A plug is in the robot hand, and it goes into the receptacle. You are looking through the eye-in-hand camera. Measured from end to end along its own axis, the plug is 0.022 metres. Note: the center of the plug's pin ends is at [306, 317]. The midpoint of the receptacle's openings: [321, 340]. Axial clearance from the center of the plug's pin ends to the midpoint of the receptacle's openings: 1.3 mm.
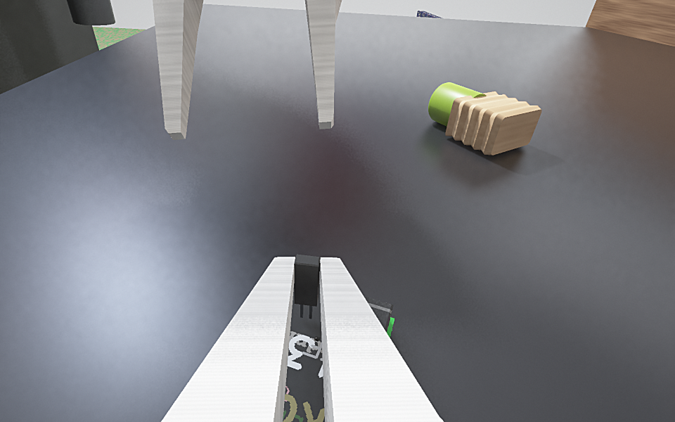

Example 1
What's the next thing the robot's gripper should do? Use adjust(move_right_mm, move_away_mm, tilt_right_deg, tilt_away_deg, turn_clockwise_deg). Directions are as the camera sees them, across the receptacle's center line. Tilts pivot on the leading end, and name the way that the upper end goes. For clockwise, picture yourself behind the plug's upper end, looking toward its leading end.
adjust(4.5, -6.5, 0, 0, 13)
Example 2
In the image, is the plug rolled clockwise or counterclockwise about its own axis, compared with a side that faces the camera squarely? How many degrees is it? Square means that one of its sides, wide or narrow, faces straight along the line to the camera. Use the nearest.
Clockwise, 8.7 degrees
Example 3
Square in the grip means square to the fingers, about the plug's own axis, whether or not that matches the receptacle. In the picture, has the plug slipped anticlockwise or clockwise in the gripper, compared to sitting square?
clockwise
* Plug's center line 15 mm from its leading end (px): [307, 279]
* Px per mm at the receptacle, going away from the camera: 3.2
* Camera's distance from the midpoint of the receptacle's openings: 10.2 cm
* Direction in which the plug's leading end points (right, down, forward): [-0.06, 0.82, 0.57]
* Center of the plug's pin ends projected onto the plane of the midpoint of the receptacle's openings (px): [306, 320]
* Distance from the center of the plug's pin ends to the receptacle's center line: 7.9 mm
